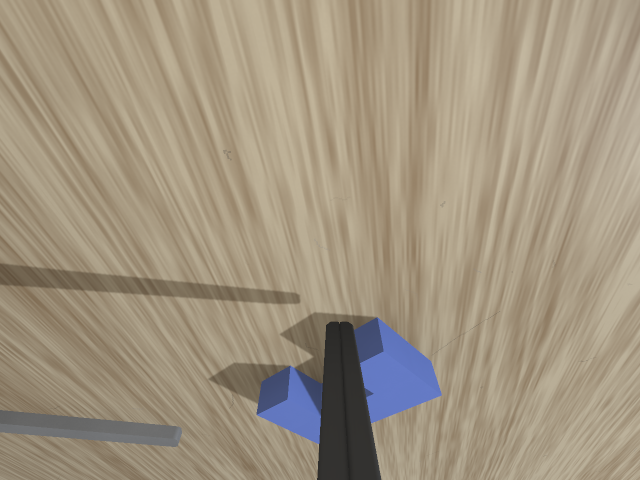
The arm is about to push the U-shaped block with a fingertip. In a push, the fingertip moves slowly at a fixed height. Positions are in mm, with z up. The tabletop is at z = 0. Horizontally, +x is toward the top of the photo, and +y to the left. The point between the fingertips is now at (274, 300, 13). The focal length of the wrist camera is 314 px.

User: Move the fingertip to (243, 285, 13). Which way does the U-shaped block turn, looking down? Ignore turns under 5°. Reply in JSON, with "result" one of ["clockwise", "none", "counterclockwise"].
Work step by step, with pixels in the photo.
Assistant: The push goes from (339, 326) to (368, 367).
In the photo, it goes mostly down.
The center of mass is at (348, 390). Projected to the push's height, it's at (349, 397).
The push's line passes right of the center of mass.
Pushing down, right of the center of mass, turns it clockwise.
Answer: {"result": "clockwise"}

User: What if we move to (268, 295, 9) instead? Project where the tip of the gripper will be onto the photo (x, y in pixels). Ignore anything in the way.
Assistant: (349, 326)
